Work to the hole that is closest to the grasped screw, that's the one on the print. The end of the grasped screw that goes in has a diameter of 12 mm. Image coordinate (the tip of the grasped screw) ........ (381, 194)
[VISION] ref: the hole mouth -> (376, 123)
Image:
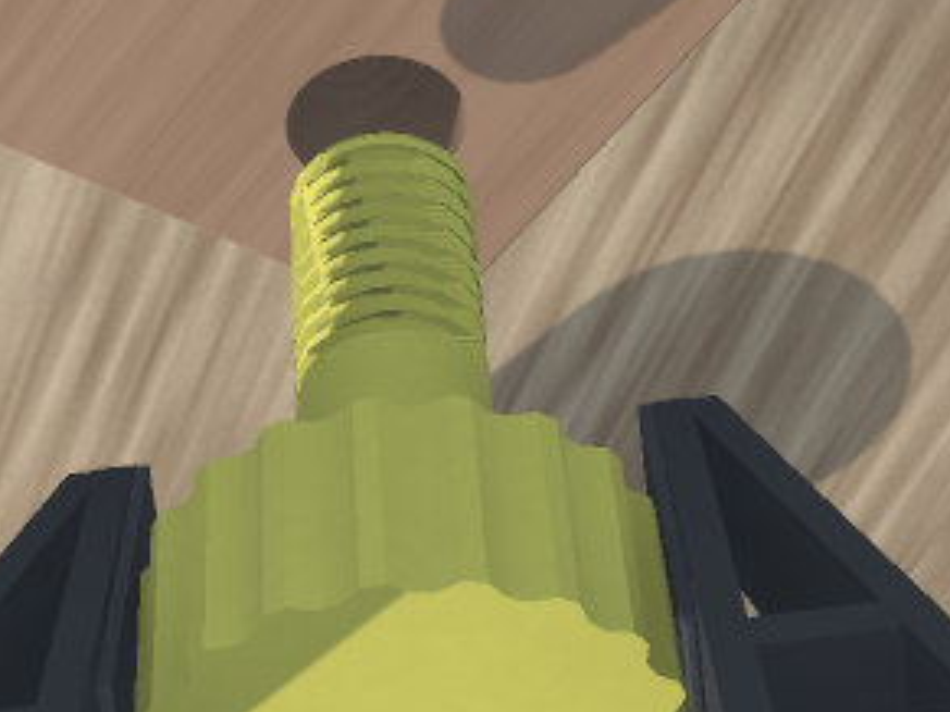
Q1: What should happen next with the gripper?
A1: It's lined up and straight, so slide it straight in.
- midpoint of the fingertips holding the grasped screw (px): (401, 496)
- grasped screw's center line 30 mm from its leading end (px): (404, 585)
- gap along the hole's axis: 6.6 mm
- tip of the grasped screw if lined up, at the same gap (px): (381, 193)
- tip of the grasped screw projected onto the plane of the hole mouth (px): (376, 124)
